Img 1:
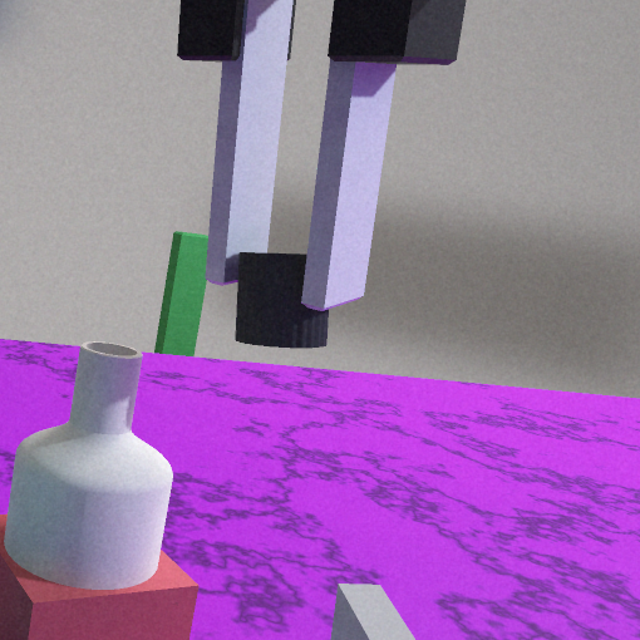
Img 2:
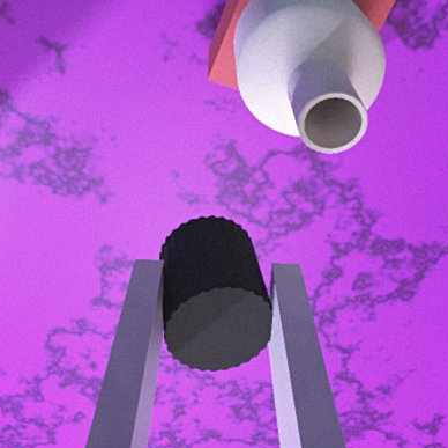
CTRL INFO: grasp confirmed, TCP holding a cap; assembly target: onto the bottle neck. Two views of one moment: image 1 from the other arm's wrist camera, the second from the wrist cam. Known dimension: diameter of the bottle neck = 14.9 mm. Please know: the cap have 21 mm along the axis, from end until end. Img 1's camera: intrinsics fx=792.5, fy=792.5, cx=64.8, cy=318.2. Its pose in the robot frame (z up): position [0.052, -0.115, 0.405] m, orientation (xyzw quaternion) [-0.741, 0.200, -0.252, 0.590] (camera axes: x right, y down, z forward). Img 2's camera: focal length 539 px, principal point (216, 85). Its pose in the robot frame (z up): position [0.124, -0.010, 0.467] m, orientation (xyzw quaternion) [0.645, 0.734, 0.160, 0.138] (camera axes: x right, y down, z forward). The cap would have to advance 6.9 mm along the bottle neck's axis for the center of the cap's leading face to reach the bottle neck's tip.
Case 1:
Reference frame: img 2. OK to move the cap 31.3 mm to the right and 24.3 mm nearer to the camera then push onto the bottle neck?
No. Tilt the cap's rear end 7.9 degrees to the left, pivoting on its leading end. Then make that move, and push it straight on.
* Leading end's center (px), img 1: (280, 342)
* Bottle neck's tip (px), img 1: (111, 349)
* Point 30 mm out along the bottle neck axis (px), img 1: (130, 222)
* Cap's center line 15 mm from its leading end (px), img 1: (283, 279)
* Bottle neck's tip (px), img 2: (332, 123)
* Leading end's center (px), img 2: (206, 254)
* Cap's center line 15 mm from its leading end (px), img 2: (216, 306)
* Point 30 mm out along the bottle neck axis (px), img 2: (370, 212)
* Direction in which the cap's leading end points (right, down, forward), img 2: [-0.14, -0.39, 0.91]
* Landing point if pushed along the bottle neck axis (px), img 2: (207, 234)
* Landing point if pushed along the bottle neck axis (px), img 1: (274, 370)
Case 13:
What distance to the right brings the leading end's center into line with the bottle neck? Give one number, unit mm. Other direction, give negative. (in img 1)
-38.6
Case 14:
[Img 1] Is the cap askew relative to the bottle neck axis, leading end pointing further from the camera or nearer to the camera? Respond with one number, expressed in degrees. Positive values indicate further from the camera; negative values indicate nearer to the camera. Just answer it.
-3.6
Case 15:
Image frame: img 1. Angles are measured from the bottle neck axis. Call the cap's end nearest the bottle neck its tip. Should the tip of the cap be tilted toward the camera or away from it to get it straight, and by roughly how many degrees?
Away from the camera, 3.6°
